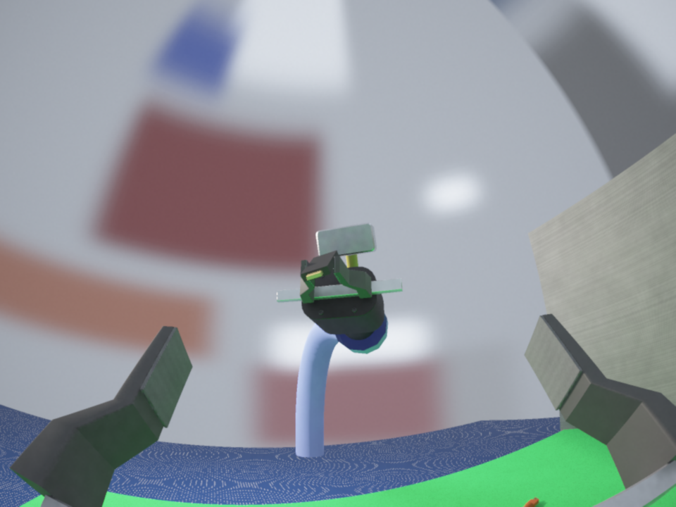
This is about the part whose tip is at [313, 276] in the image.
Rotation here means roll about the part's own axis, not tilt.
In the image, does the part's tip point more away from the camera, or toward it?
toward
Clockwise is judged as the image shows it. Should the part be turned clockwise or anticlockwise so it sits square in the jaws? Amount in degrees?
clockwise, 11°
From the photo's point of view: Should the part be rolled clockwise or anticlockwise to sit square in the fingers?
clockwise
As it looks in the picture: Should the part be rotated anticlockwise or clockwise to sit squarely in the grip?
clockwise
